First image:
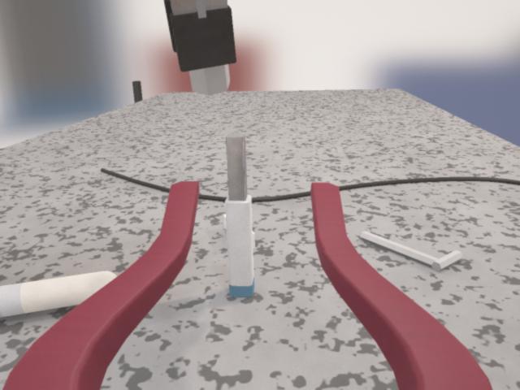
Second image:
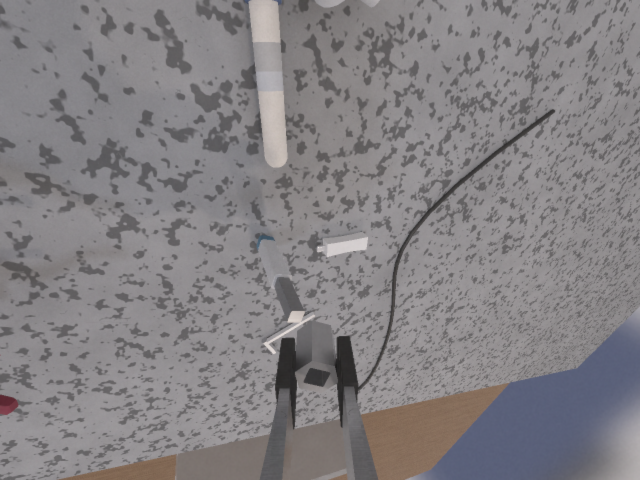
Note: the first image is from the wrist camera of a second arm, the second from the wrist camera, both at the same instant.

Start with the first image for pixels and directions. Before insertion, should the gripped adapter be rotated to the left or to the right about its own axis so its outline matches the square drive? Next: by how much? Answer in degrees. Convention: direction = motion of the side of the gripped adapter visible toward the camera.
0 degrees
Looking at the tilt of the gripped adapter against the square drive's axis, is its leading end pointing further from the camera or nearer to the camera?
further
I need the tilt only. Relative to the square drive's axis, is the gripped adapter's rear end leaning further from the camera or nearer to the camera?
nearer
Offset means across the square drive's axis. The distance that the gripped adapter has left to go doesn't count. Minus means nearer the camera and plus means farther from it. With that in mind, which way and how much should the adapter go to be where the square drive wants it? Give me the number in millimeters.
-1.4 mm
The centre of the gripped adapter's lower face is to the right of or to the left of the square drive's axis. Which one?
left
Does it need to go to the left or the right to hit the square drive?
right
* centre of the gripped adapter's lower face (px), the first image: (211, 86)
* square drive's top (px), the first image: (235, 135)
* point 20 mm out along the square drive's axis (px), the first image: (234, 97)
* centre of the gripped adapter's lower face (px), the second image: (315, 335)
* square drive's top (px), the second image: (296, 316)
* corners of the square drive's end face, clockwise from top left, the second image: (291, 311), (305, 311), (300, 322), (287, 322)
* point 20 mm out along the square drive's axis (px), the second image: (306, 341)
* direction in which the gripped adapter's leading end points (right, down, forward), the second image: [-0.02, -0.41, 0.91]
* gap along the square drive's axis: 25.7 mm
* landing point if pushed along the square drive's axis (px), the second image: (301, 302)
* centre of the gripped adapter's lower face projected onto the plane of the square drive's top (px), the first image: (214, 135)
